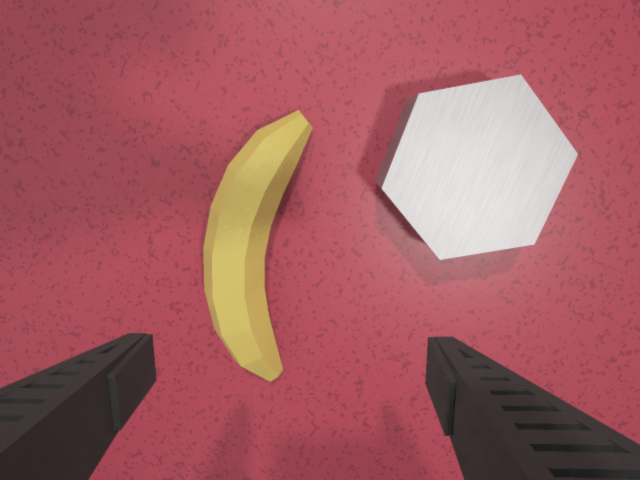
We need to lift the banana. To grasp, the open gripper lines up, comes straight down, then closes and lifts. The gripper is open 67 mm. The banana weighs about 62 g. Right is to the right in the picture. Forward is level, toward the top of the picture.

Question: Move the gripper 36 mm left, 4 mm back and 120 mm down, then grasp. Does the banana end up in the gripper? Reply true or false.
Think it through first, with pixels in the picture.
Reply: Open fingertips: (175, 253) and (306, 254)
Their height above the table: 7 mm
Way in: clear.
The fingers overlap it by 20 mm from their tips.
Width at the pads: 31 mm
Once gripped, the pads press on it about 5° from head-on.
Weight: about 62 g
Center of mass: (246, 253), 6 mm horizontally from the middle of where it's gripped
The pads can hold that.
Answer: true

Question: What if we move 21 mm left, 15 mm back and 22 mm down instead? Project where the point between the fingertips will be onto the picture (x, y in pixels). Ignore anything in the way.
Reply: (227, 369)

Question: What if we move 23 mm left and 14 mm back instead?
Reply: (198, 408)
